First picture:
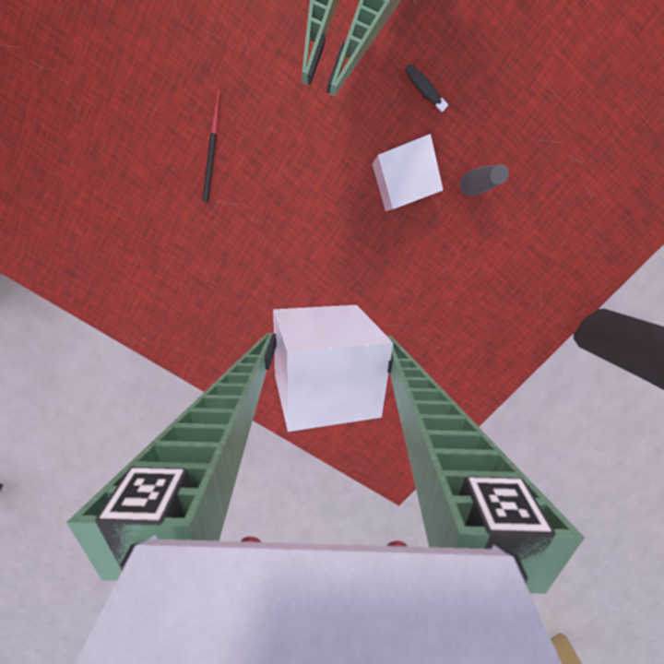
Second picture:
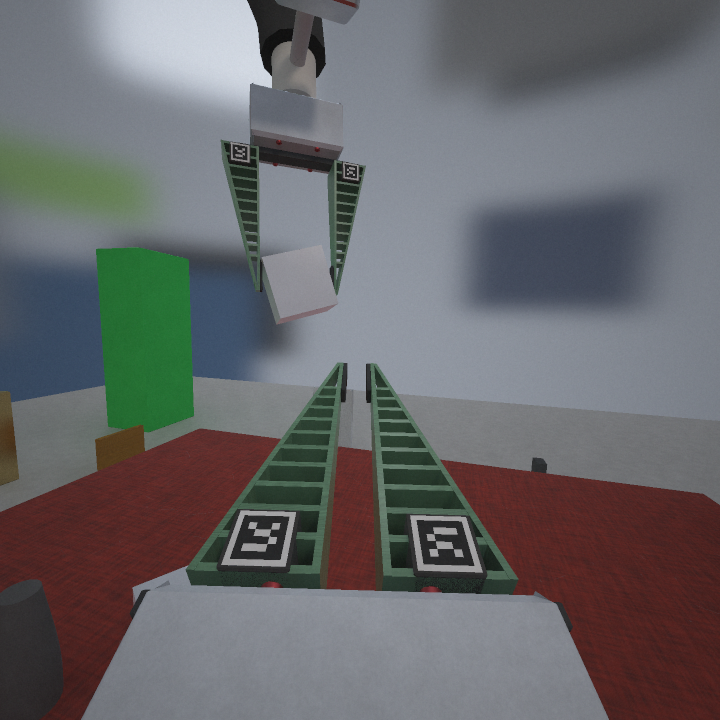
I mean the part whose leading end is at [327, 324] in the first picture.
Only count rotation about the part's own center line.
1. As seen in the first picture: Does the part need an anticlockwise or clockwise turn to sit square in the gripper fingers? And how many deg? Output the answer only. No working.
clockwise, 16 degrees
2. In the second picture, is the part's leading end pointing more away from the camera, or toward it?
toward
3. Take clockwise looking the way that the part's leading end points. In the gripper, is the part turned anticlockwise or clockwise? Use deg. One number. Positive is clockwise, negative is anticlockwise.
16
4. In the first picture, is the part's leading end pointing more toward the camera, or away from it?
toward
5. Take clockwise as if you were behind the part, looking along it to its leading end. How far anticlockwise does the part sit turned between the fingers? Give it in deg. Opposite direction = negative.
-16
